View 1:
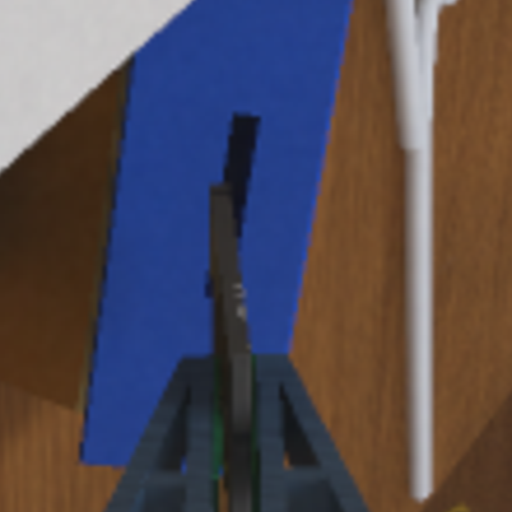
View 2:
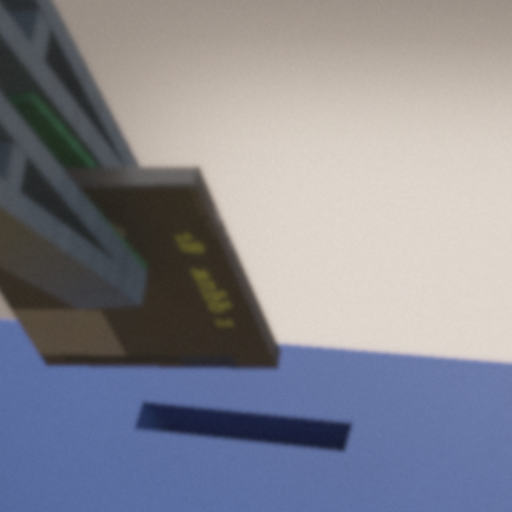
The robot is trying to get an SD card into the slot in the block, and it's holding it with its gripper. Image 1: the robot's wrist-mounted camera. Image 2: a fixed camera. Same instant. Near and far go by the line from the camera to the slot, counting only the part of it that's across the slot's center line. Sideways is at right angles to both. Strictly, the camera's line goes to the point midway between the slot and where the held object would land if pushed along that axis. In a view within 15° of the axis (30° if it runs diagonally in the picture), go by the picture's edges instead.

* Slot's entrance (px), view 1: x=231, y=208
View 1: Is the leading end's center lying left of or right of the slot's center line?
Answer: Left
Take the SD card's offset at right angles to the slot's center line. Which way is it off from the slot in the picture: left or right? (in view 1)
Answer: Left
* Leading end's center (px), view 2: x=162, y=359
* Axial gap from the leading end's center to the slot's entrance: 19 mm
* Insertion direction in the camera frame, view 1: [-0.19, -0.41, 0.90]
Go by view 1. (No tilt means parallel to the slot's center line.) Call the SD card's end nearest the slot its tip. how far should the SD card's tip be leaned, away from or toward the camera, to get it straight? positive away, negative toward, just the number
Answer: +8°
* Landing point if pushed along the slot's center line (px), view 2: x=238, y=437
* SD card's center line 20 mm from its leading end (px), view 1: x=232, y=380
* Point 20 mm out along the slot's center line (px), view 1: x=231, y=277
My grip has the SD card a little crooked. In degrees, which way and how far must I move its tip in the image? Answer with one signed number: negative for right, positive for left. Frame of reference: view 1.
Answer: -4°
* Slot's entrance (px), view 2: x=241, y=426
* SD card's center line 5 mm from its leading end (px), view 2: x=149, y=334
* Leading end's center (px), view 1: x=219, y=273
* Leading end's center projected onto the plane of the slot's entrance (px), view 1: x=220, y=207
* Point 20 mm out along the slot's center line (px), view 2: x=163, y=344
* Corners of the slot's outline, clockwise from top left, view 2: x=142, y=401, x=352, y=422, x=345, y=452, x=134, y=429
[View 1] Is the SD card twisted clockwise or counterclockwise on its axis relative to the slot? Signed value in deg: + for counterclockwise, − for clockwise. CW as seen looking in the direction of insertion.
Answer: 9
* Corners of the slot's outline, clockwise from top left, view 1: x=232, y=112, x=260, y=116, x=230, y=300, x=203, y=297
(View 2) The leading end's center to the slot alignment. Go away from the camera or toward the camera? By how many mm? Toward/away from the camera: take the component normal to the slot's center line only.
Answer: 1 mm away
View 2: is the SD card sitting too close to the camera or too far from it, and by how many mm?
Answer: too close to the camera, 1 mm
